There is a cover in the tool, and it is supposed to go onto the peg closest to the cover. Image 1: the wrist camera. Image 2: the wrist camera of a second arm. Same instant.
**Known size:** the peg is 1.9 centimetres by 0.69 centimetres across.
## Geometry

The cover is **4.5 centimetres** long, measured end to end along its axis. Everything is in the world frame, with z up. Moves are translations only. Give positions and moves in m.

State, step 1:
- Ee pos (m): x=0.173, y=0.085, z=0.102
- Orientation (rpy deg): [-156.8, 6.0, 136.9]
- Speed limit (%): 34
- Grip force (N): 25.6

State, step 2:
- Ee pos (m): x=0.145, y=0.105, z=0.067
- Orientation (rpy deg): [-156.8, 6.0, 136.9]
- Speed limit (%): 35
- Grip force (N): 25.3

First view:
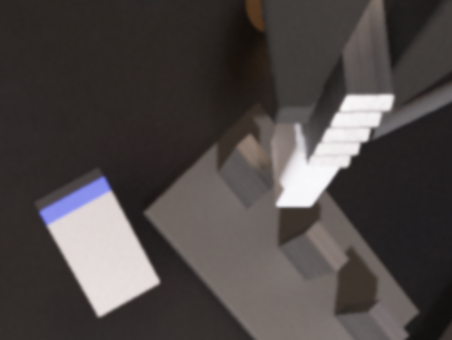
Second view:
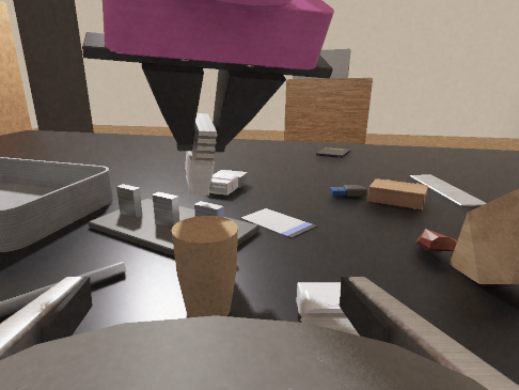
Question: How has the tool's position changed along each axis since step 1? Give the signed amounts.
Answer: x=-0.028, y=0.020, z=-0.035
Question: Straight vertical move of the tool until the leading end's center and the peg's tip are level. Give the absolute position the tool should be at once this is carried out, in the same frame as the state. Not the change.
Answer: x=0.145, y=0.105, z=0.055
